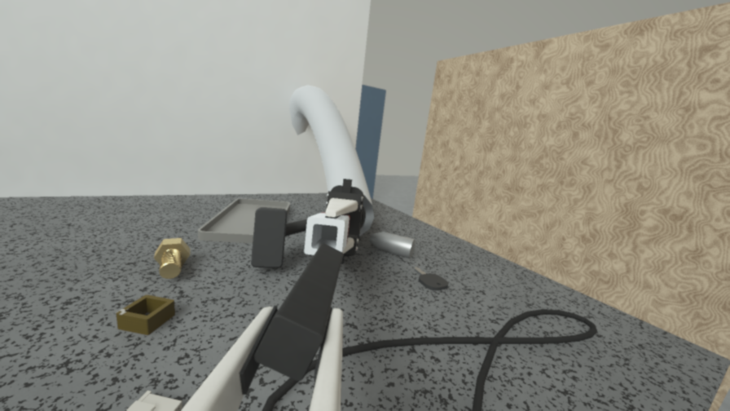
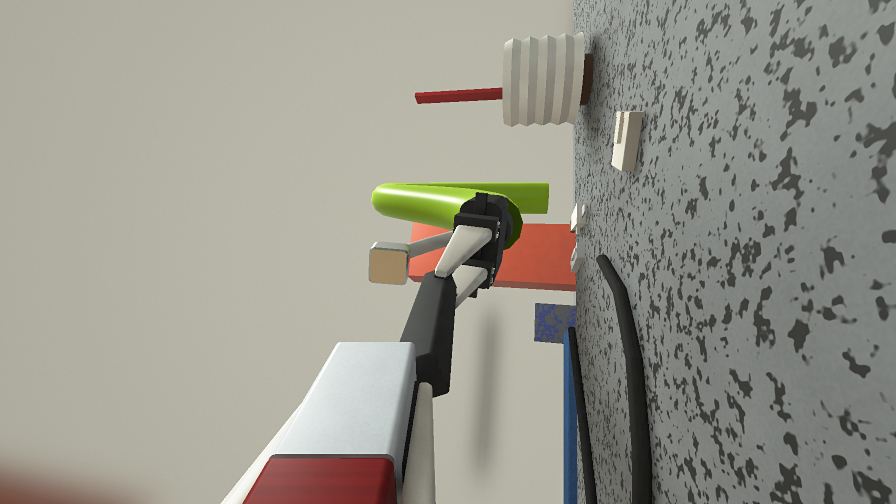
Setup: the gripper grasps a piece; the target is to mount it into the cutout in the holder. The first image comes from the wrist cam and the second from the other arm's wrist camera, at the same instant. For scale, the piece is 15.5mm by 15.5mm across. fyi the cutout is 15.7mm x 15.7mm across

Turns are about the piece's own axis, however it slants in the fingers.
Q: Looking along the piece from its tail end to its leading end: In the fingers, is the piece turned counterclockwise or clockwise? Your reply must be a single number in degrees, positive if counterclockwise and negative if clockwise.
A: -26

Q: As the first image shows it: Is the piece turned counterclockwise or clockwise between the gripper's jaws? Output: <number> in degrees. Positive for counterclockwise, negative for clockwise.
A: -26

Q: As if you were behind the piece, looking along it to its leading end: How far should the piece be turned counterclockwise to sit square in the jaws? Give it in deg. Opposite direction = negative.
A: 26

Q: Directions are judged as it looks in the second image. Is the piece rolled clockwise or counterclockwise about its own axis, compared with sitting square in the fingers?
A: Counterclockwise
